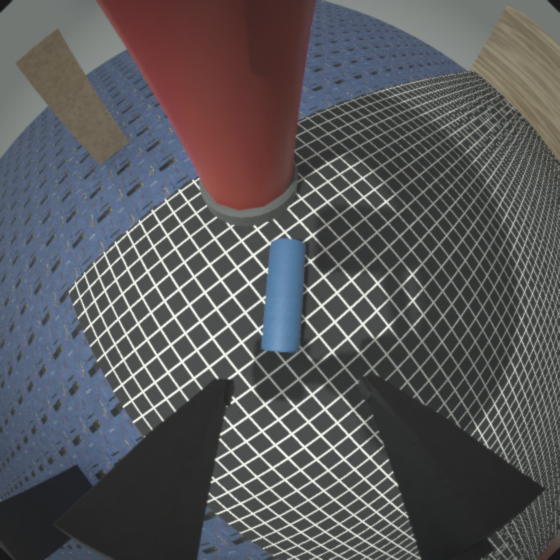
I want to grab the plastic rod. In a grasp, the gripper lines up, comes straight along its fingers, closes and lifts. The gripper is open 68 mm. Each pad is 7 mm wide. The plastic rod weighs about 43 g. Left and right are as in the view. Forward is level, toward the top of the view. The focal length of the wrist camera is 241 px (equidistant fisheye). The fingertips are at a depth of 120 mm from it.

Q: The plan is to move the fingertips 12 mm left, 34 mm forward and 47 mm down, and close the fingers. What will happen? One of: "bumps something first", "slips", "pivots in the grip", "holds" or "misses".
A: holds

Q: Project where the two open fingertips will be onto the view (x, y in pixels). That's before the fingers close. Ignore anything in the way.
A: (230, 324) and (322, 324)
